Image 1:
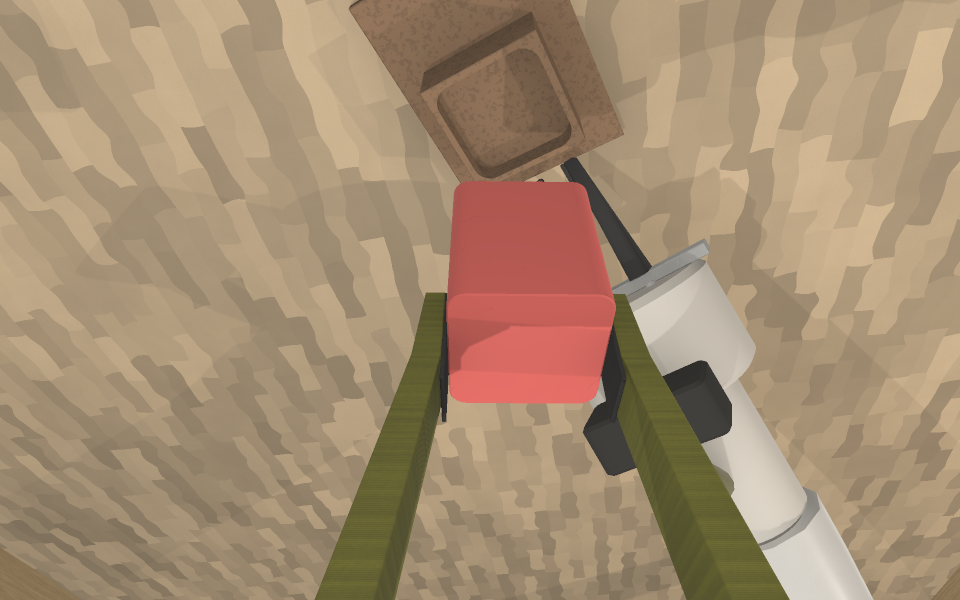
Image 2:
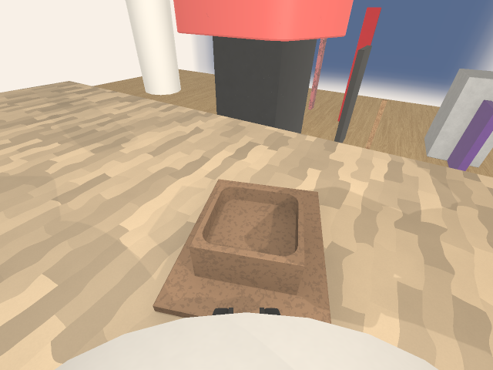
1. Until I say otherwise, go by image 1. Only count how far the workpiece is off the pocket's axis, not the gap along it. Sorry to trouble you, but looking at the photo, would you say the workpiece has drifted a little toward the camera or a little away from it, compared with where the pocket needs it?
away
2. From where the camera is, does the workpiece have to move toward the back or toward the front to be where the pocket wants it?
front
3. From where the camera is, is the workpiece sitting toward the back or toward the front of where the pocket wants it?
back
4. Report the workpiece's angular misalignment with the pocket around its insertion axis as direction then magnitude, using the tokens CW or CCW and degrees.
CW 29.1
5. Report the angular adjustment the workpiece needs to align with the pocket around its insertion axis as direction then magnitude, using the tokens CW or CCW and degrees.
CCW 29.1
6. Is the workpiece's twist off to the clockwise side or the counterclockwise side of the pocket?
clockwise
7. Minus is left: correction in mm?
-1.2 mm
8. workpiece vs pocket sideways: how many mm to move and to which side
1.2 mm, left
